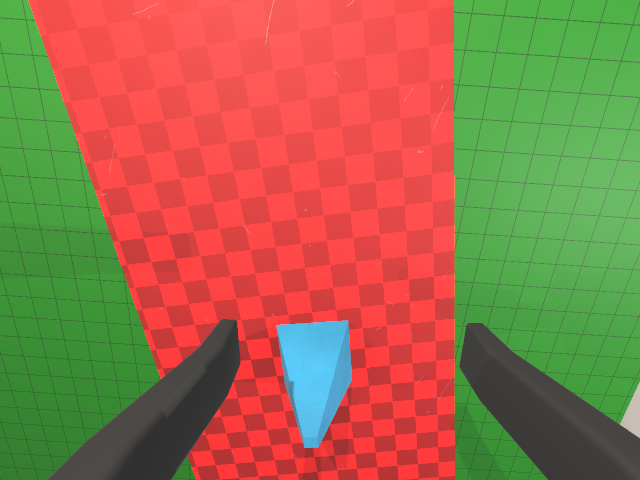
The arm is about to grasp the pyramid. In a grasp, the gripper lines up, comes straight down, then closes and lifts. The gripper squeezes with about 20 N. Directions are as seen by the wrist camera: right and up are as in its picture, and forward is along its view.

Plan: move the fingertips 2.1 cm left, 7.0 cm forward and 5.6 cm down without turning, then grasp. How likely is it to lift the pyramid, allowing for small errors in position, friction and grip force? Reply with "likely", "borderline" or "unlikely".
likely
